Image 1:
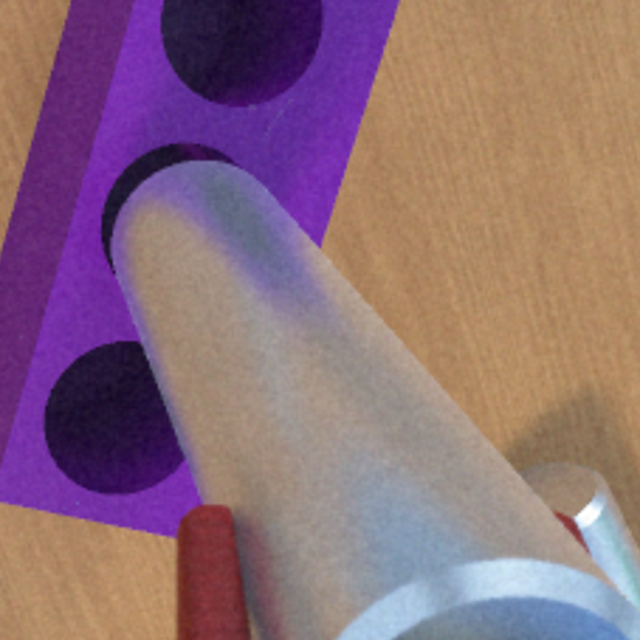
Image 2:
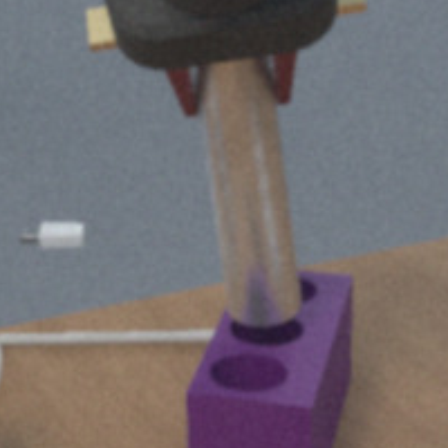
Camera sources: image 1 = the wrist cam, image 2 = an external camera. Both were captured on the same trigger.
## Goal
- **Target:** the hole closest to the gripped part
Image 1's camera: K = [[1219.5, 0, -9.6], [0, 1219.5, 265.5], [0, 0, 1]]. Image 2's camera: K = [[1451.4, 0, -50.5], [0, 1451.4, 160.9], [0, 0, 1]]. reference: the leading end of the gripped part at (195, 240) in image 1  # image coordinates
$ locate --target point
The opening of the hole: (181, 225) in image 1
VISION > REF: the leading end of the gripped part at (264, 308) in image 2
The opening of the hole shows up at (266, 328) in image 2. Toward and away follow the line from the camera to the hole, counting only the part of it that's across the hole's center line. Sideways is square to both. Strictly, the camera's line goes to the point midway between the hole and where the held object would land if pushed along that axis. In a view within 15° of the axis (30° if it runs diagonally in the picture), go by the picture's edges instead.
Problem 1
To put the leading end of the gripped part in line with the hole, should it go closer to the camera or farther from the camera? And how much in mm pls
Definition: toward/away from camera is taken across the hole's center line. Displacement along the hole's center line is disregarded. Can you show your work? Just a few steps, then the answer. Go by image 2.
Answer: Image 2: tip at (264, 308), hole at (266, 328)
Image 1: tip at (195, 240), hole at (181, 225)
Let g be the gap along the axis, d the offset away from image 2's camera, and s the offset to the right in image 2
s ≈ -0.5 mm
In image 2 it looks 8.6 mm out along the axis: 0.89 g + 0.46 d = 8.6
In image 1 it looks 1.2 mm across the axis (down is positive): -0.92 d - 0.39 s = 1.2
Solving: g = 10.2 mm, d = -1.1 mm
Final answer: Farther, 1.1 mm
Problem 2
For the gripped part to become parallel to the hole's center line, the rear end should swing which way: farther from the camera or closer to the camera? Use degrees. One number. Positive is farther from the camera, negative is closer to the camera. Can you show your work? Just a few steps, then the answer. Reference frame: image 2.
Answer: If it were straight, the gripped part would be seen about 63° from end-on
It's seen about 55° from end-on
Its rear end leans 63 - 55 = 8° closer to the camera, so its tip points farther from the camera
Final answer: 8
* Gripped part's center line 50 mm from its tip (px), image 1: (262, 353)
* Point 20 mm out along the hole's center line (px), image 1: (216, 244)
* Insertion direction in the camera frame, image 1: [-0.15, -0.20, 0.97]
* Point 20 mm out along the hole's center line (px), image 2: (266, 286)
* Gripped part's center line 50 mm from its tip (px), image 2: (251, 208)
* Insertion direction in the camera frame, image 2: [0.08, 0.93, 0.35]
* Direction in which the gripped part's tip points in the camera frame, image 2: [0.21, 0.86, 0.46]
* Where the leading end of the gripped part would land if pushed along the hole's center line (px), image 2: (265, 329)
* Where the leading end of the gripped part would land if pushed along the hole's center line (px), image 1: (177, 230)
